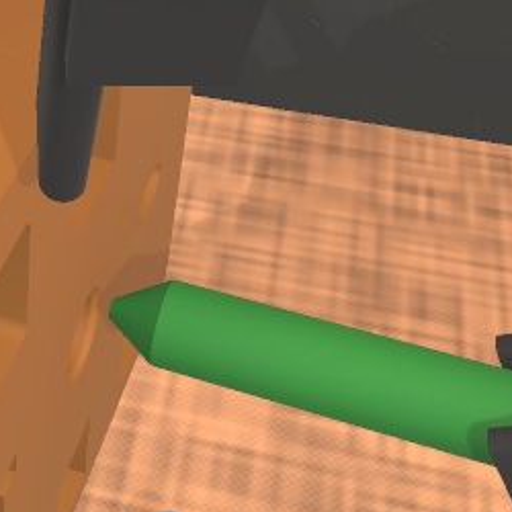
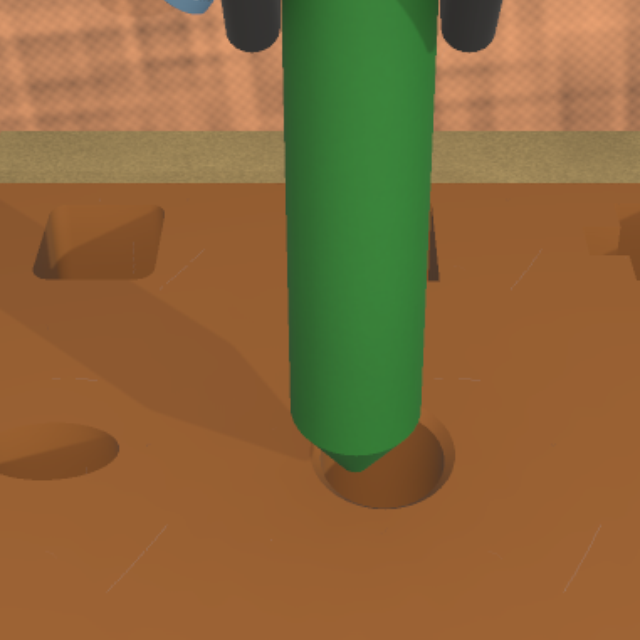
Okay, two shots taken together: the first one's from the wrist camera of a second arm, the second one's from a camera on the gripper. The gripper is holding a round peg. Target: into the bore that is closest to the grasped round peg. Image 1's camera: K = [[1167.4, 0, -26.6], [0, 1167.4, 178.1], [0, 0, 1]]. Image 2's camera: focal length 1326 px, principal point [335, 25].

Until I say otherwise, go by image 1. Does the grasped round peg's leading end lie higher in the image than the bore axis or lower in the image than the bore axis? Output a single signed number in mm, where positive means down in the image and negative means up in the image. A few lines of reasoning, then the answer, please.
Tip at [111, 307], bore at [84, 335]
Gap along the axis ≈ 3.8 mm
Pushed straight in, it lands at [92, 302]
Its miss has a component of 33.8 px up in the image
Scale that way ≈ 5.33 px/mm
Offset = 33.8 / 5.33 = 6.3 mm
Answer: -6.3
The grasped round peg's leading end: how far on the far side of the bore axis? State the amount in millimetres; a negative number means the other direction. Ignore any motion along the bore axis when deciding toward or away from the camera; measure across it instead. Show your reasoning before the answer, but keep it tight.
Image 1: tip at [111, 307], bore at [84, 335]
Image 2: tip at [355, 461], bore at [382, 450]
Let g be the gap along the axis, d the offset away from image 1's camera, and s the offset downward in image 1
s ≈ -6.3 mm
In image 1 it looks 3.5 mm out along the axis: 0.98 g + 0.18 d = 3.5
In image 2 it looks -3.5 mm across the axis (right is positive): -0.72 d + 0.69 s = -3.5
Solving: g = 3.8 mm, d = -1.2 mm
Answer: -1.2
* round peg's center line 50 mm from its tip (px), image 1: [386, 385]
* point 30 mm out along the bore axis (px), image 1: [242, 381]
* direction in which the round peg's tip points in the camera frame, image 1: [-0.92, -0.24, 0.30]
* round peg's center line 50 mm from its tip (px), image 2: [358, 140]
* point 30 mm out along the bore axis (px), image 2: [386, 276]
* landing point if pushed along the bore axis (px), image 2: [355, 481]
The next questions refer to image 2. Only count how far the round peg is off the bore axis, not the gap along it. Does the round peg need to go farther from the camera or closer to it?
Farther from the camera, by 5.4 mm.
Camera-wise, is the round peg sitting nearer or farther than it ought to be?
nearer
